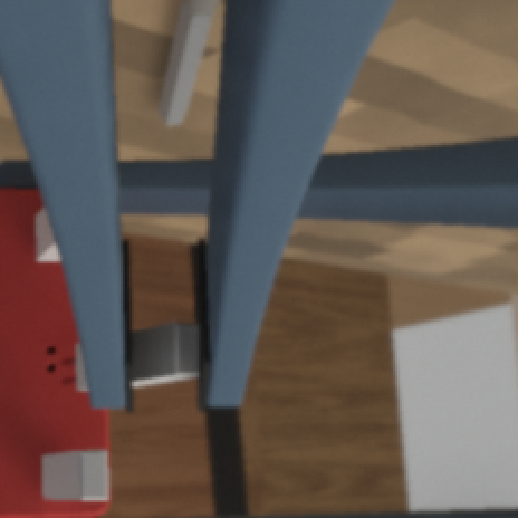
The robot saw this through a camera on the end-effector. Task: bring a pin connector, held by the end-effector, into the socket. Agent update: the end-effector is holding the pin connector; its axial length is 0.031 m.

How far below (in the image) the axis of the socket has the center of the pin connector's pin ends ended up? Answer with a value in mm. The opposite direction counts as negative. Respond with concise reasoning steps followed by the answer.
Tip at (64, 372), socket at (51, 358)
Gap along the axis ≈ 5.6 mm
Pushed straight in, it lands at (56, 376)
Its miss has a component of 17.0 px toward the bottom of the picture
Scale that way ≈ 7.16 px/mm
Offset = 17.0 / 7.16 = 2.4 mm
So: 2.4

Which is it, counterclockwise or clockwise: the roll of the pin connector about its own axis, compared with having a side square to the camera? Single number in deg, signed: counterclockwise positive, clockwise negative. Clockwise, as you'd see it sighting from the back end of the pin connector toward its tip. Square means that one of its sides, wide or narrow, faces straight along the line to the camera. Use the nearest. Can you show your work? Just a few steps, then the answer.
Across its tip, its midline runs from (64, 359) to (65, 385)
Square to the camera, that would run from (62, 359) to (67, 385)
So it's rolled about 11° clockwise
So: -11

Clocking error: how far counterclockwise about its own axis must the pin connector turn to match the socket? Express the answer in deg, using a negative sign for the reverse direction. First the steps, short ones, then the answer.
Across its tip, its midline runs from (64, 359) to (65, 385)
Matched to the socket, that would run from (64, 359) to (65, 385)
So it's rolled about 0°
So: 0
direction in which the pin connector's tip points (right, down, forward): [-0.53, -0.02, 0.84]
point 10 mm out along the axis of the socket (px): (66, 351)
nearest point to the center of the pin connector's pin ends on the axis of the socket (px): (59, 354)
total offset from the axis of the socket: 2.5 mm
